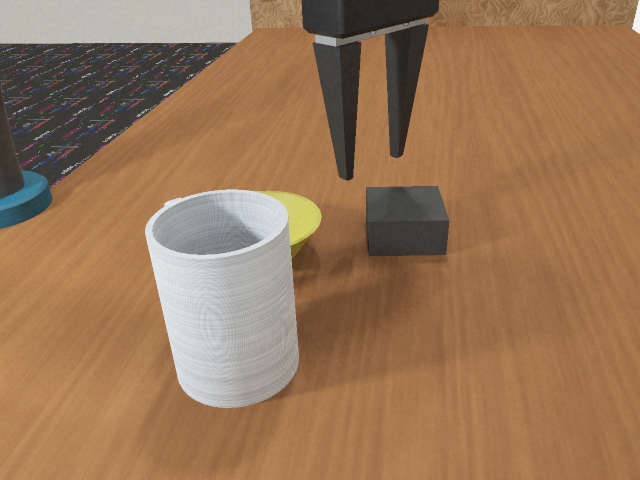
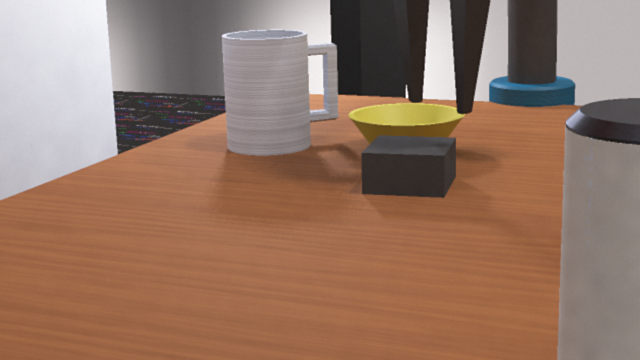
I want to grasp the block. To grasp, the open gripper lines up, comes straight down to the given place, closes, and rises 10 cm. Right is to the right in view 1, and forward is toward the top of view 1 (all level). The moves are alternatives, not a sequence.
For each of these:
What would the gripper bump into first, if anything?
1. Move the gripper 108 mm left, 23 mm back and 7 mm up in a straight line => Nothing
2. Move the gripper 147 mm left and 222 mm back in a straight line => The mug
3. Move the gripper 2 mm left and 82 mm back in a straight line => Nothing
